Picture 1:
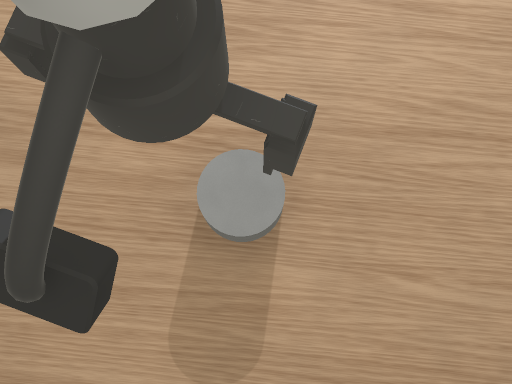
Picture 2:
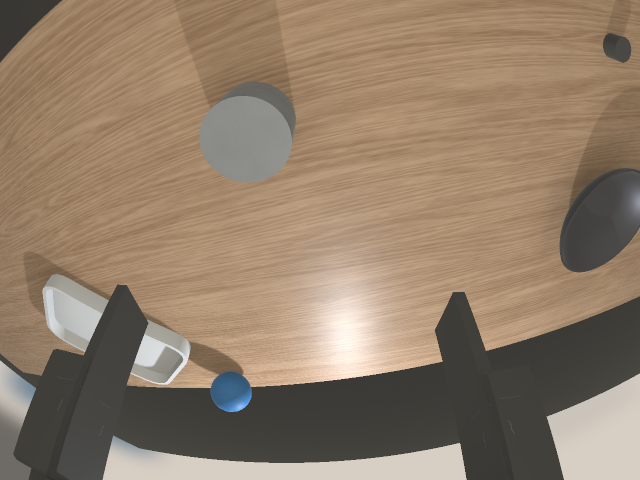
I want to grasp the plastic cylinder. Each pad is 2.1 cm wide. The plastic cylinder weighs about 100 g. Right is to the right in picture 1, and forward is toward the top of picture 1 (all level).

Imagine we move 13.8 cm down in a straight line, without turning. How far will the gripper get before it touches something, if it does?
About 12.6 cm
